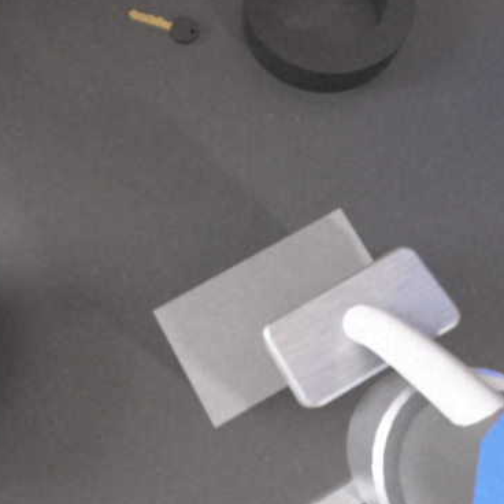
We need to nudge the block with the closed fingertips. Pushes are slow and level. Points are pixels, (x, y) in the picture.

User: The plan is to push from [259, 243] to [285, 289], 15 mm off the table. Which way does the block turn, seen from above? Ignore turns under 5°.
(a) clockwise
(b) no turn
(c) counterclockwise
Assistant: a

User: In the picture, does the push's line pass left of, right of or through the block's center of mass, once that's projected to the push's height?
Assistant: Right of it
